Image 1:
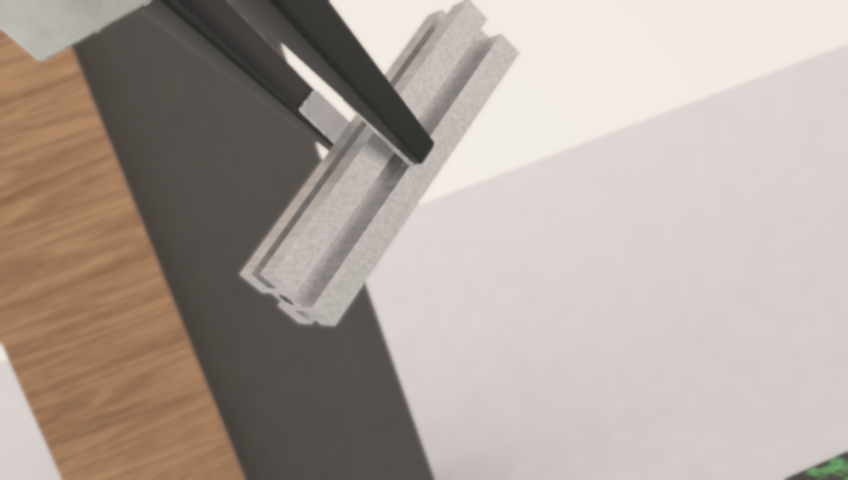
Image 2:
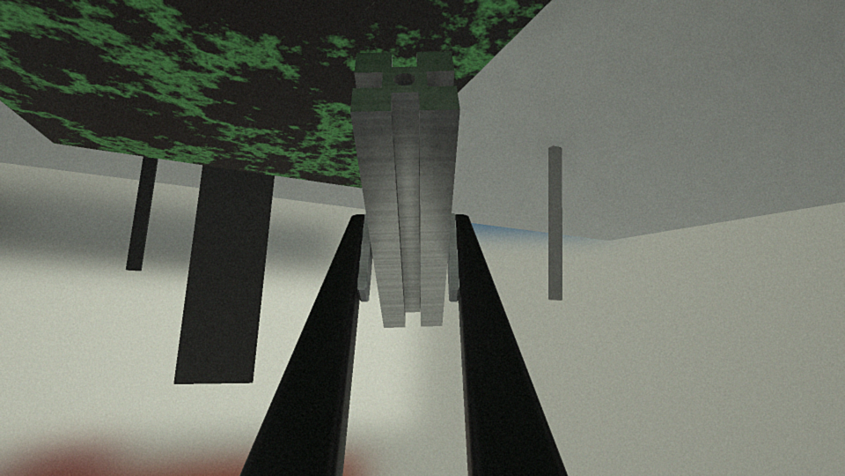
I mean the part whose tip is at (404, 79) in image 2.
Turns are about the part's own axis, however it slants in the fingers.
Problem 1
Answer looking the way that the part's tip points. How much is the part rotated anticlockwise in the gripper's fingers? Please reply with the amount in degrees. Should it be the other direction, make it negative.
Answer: -2
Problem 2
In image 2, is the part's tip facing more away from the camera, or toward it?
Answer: Toward
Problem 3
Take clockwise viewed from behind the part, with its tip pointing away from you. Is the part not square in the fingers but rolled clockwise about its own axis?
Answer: Yes
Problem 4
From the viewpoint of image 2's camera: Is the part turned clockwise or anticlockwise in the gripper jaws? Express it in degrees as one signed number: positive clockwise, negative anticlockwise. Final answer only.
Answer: -2
